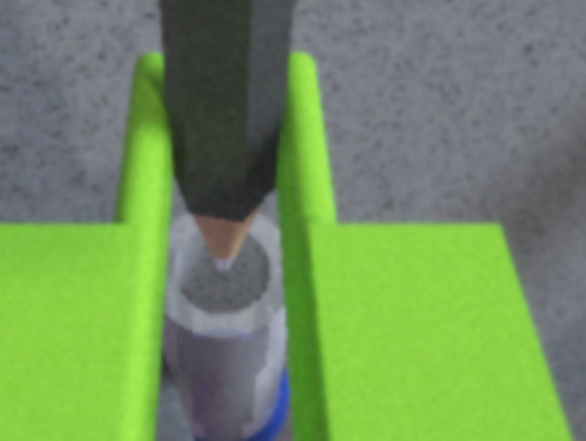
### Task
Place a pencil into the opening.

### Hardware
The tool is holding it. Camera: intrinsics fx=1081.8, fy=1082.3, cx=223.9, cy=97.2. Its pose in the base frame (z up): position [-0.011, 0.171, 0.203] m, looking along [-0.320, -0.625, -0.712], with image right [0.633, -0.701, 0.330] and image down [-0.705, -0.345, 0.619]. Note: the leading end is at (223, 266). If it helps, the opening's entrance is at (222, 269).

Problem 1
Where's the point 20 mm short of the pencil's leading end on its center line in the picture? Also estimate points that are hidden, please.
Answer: (224, 181)
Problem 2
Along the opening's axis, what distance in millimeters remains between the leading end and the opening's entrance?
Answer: 0 mm
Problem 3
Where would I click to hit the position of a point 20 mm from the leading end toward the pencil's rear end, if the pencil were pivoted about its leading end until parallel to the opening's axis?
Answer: (223, 182)
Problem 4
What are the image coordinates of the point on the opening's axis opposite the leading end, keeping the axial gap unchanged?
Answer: (222, 268)
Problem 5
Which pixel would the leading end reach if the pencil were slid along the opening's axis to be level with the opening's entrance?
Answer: (223, 267)
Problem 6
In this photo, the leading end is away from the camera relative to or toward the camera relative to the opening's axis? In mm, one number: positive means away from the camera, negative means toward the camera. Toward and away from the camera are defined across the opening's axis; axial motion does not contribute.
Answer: 0
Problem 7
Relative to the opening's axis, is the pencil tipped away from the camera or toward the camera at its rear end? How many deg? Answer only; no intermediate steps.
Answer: 0°
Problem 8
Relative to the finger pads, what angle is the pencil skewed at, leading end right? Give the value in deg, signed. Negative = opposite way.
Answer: 0
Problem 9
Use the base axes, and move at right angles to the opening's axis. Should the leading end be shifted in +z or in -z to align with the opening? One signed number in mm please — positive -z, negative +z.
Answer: 0
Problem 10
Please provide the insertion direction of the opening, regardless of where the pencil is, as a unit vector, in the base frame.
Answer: [-0.66, -0.71, -0.25]
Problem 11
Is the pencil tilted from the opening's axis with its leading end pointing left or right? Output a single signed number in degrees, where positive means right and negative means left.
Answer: 0
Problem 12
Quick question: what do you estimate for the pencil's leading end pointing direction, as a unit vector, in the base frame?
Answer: [-0.66, -0.71, -0.25]
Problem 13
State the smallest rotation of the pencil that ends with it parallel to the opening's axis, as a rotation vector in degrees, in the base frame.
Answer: [0, 0, 0]
